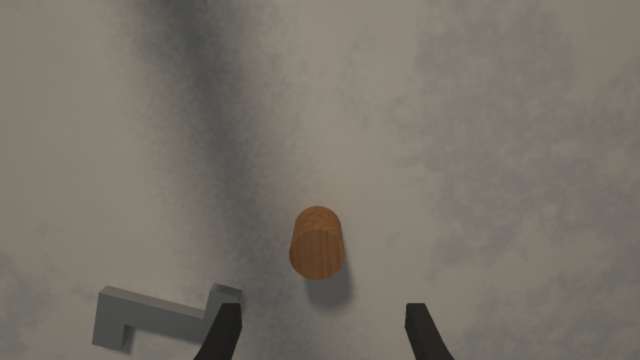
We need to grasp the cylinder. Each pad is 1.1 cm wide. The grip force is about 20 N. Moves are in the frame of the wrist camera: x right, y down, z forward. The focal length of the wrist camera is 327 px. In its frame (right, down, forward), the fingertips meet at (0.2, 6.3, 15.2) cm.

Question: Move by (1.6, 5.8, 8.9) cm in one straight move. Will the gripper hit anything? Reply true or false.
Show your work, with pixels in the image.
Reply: Path of the gripper's tip: (323, 315) to (343, 343)
Height above the table: 13.0 cm to 5.9 cm
Nothing is in the way.
Answer: false
